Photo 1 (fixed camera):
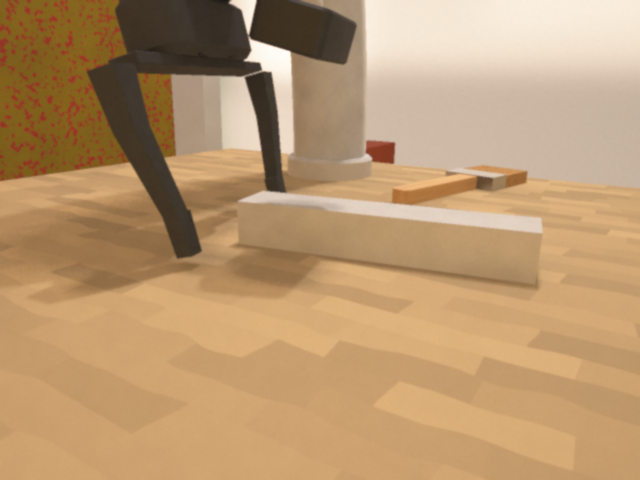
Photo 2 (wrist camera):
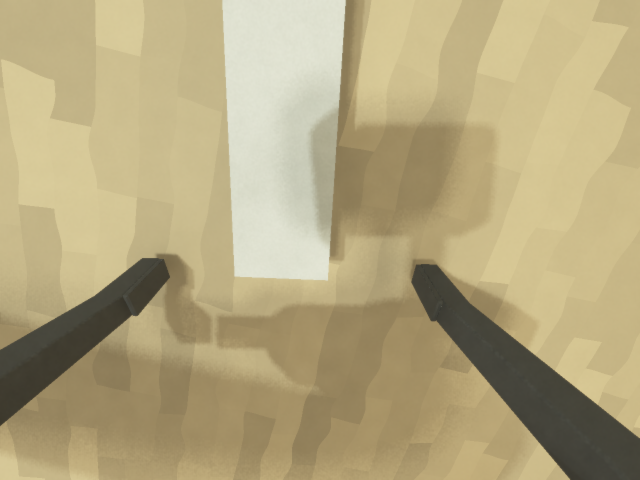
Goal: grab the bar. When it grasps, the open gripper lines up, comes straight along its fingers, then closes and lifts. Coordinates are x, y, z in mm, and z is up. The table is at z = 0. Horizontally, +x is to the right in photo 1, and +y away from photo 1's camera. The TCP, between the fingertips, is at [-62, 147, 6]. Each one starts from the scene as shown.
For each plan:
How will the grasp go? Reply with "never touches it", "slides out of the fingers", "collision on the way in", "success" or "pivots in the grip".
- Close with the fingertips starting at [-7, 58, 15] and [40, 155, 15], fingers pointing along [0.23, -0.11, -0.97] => success
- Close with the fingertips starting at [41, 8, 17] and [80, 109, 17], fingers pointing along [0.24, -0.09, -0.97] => collision on the way in
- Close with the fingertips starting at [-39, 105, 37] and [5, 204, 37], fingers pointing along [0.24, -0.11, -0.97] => never touches it
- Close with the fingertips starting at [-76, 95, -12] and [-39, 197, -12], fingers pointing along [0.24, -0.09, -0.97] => collision on the way in
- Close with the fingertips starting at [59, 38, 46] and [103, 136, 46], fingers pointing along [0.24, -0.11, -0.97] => never touches it
